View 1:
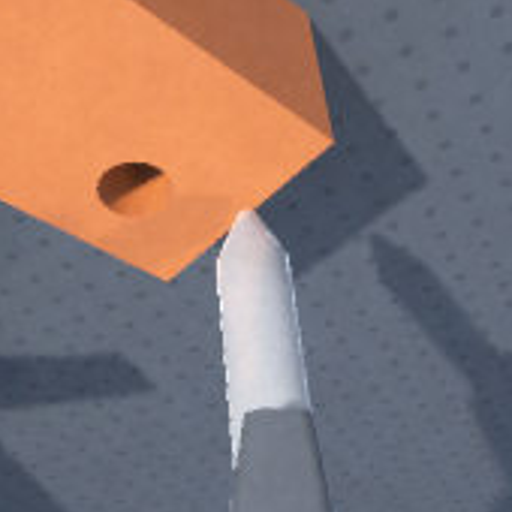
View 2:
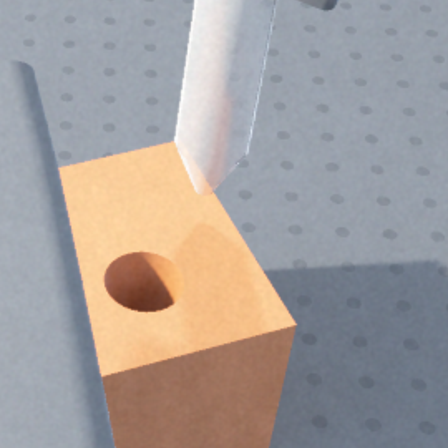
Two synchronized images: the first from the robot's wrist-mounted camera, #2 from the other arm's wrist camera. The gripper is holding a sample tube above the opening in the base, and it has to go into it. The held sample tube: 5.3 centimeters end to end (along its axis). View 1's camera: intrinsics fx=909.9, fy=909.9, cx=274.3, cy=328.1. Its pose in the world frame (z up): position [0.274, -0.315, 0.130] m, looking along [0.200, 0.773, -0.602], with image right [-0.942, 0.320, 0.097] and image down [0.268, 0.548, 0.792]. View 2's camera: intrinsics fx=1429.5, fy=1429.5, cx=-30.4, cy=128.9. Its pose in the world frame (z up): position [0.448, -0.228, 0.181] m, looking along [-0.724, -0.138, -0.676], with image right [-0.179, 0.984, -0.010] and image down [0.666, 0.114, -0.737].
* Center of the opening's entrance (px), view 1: (135, 190)
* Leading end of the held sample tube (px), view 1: (247, 215)
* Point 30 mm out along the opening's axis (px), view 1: (136, 355)
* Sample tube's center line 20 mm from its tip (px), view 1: (259, 324)
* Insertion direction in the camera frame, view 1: [-0.10, -0.79, 0.60]
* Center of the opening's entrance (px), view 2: (144, 281)
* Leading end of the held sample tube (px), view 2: (204, 189)
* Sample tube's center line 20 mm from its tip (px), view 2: (221, 83)
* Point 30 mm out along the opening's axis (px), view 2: (161, 121)
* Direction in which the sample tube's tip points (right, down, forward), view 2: [-0.01, 0.74, 0.68]
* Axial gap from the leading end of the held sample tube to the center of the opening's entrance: 4.9 mm
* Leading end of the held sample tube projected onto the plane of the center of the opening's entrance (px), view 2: (200, 213)
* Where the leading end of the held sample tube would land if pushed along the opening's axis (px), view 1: (244, 192)
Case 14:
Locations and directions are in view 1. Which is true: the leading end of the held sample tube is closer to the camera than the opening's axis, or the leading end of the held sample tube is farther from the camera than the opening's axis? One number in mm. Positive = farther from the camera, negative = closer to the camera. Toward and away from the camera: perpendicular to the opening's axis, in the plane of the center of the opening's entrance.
+1.4
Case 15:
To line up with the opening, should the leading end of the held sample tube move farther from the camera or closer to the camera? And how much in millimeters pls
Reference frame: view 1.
1.4 mm closer
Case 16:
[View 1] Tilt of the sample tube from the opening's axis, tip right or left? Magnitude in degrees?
0°
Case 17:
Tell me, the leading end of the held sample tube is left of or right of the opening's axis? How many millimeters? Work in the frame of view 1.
16.1 mm right
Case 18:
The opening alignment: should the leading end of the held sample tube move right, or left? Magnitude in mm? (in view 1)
16.1 mm left
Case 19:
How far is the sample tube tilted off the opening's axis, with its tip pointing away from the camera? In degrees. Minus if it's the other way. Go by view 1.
-1
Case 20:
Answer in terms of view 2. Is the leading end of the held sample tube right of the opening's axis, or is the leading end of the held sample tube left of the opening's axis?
Right
